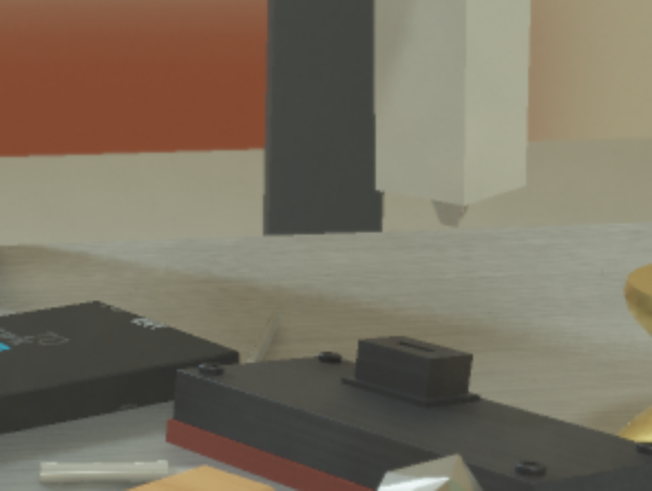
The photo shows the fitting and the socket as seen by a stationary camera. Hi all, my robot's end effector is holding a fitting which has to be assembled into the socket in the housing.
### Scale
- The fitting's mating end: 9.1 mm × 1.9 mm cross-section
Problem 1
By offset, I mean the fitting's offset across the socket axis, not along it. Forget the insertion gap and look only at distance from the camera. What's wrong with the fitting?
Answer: Too close to the camera.
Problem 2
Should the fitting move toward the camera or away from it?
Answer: away
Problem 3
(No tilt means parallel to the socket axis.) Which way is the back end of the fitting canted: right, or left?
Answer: It's canted left.
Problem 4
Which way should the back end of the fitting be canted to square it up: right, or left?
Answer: It should be canted right.
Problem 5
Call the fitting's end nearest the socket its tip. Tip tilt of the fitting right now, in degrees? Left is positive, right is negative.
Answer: -7°
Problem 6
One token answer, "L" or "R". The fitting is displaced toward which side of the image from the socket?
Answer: R
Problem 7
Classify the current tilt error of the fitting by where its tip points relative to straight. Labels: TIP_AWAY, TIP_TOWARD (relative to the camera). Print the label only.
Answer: TIP_AWAY
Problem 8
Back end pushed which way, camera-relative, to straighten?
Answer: Away from the camera.
